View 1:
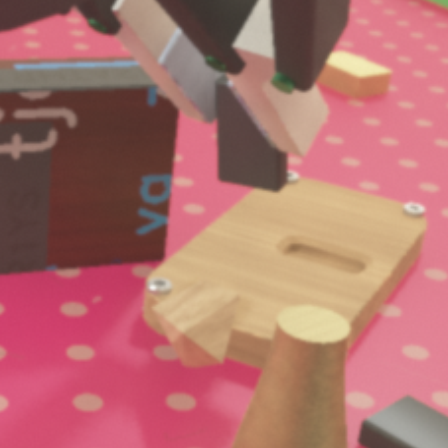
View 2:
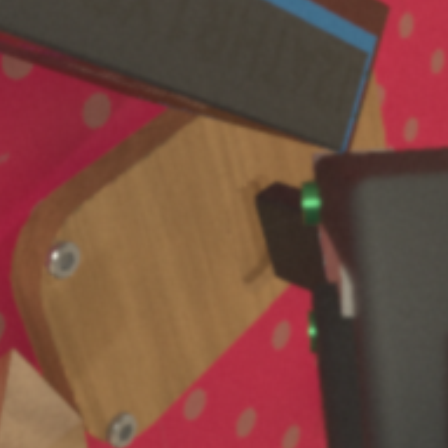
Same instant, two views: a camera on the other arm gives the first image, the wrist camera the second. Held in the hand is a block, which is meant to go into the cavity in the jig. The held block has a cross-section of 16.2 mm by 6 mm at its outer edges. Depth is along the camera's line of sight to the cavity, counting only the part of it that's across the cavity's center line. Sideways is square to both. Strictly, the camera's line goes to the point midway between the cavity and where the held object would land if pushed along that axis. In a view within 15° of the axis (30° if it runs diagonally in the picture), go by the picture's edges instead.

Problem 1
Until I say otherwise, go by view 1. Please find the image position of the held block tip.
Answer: (252, 182)

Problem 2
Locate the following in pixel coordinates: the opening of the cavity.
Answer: (324, 254)

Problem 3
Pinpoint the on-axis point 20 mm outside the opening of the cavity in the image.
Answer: (337, 179)

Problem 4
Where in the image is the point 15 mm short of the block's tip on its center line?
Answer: (251, 123)

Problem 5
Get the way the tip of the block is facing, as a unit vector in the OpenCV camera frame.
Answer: [0.06, 0.84, 0.54]

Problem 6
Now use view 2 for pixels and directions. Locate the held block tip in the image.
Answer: (276, 229)

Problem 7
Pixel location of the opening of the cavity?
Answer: (256, 234)

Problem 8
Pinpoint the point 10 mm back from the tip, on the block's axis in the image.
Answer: (318, 245)

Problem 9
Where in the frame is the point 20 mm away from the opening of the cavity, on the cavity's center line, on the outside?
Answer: (341, 264)

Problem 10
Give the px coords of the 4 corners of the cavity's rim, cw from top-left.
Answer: (228, 205), (263, 175), (283, 260), (250, 292)

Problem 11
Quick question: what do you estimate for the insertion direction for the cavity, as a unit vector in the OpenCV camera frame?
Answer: [-0.77, -0.13, 0.63]

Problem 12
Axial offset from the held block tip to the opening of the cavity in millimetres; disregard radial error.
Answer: 19.0 mm

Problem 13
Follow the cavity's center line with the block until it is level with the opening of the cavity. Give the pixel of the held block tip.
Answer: (193, 200)

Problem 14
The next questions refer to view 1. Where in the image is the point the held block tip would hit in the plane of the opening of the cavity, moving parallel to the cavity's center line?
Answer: (242, 254)

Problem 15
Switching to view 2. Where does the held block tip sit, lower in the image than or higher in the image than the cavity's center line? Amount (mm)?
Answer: Higher, 1.9 mm

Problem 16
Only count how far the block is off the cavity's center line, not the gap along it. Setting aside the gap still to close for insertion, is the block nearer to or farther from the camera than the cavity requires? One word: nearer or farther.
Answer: nearer

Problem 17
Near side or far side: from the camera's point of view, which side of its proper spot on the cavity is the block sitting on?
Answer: Near side

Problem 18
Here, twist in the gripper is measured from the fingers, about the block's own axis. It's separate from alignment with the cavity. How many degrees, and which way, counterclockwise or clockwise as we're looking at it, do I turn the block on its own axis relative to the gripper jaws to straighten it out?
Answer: 11 degrees clockwise

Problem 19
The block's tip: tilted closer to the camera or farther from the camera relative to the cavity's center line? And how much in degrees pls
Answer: Farther, 9 degrees

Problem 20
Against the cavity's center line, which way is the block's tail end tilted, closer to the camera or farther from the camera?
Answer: Closer
